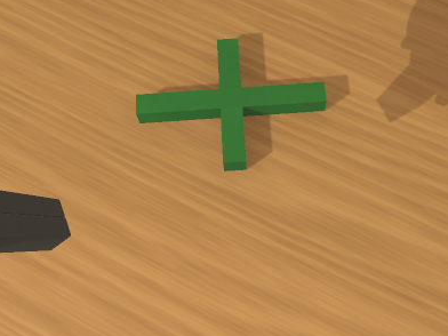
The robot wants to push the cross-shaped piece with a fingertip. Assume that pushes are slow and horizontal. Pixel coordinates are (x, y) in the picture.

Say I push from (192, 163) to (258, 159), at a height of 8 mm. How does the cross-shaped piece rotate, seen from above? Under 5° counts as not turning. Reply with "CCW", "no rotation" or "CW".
CCW
